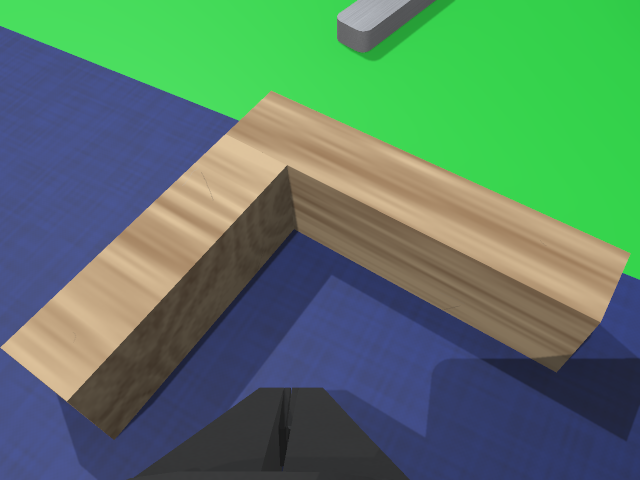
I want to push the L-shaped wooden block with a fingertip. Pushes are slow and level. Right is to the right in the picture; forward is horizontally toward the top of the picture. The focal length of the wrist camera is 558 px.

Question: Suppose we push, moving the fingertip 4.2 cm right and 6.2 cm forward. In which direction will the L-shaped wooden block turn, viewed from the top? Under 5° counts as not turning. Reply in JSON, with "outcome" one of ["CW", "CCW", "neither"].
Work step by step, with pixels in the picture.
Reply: The push goes from (292, 405) to (440, 199).
In the picture, it goes mostly up.
The center of mass is at (310, 244).
The push's line passes right of the center of mass.
Pushing up, right of the center of mass, turns it counterclockwise.
Answer: {"outcome": "CCW"}
